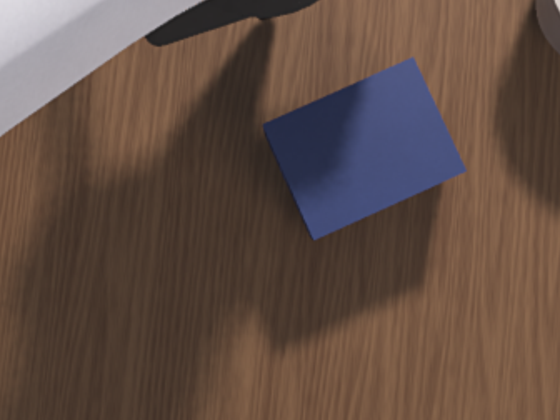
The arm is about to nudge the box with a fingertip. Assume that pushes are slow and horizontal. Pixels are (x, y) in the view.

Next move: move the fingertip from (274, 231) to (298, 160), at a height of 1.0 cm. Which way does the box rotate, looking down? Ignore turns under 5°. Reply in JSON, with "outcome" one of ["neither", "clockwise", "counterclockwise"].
{"outcome": "clockwise"}

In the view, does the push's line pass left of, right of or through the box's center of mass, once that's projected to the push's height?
Left of it

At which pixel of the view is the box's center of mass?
(358, 152)

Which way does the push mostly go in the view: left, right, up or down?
up
